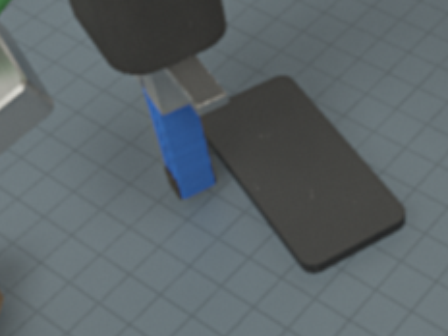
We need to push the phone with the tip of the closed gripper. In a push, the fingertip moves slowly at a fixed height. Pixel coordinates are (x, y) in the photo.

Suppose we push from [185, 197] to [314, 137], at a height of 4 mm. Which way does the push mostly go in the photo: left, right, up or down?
right

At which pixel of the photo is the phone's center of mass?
[296, 167]

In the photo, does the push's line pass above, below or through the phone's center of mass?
Above it

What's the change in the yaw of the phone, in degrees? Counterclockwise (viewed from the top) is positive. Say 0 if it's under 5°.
-33
